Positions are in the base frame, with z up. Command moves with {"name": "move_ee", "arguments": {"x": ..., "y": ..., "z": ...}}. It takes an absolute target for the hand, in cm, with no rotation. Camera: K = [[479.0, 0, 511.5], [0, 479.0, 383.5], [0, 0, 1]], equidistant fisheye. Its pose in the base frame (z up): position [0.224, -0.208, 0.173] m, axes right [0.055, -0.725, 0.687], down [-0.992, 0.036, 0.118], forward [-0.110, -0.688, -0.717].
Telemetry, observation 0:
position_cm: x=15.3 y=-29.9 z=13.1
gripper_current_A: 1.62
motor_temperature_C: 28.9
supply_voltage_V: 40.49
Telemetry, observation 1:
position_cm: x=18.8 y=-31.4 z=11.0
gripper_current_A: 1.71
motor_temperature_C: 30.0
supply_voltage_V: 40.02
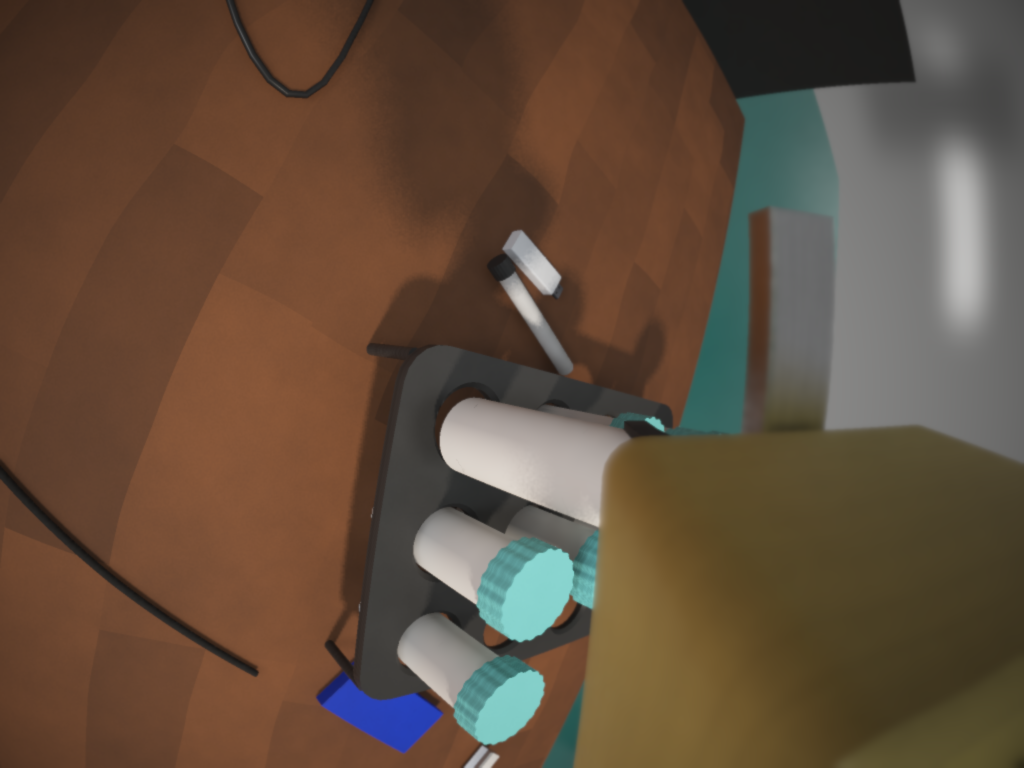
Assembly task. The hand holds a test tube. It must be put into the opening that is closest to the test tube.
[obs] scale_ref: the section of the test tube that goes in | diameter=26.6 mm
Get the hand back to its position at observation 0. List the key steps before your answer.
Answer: Now at x=18.8 y=-31.4 z=11.0
Move by x=-3.5 y=1.5 z=2.1
x: 18.8 - 3.5 = 15.3
y: -31.4 + 1.5 = -29.9
z: 11.0 + 2.1 = 13.1
Answer: {"name": "move_ee", "arguments": {"x": 15.3, "y": -29.9, "z": 13.1}}

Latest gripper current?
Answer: 1.71 A
